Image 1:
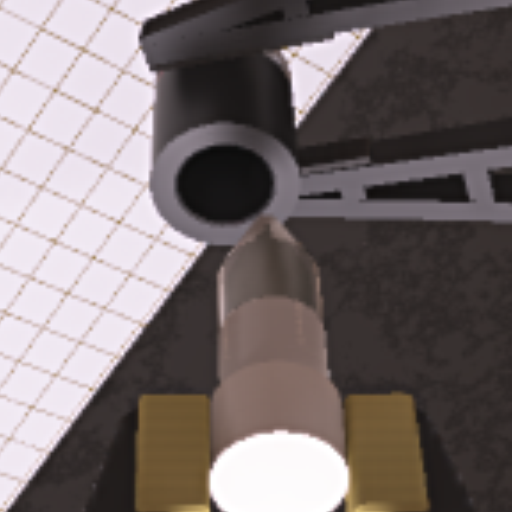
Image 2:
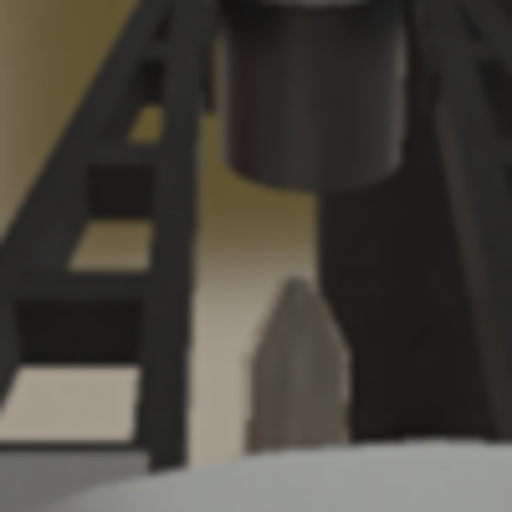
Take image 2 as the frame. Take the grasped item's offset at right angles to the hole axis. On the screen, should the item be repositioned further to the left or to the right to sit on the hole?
It should be repositioned further to the right.

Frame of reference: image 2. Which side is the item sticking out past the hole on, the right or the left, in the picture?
left

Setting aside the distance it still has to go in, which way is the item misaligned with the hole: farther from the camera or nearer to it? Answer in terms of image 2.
Nearer
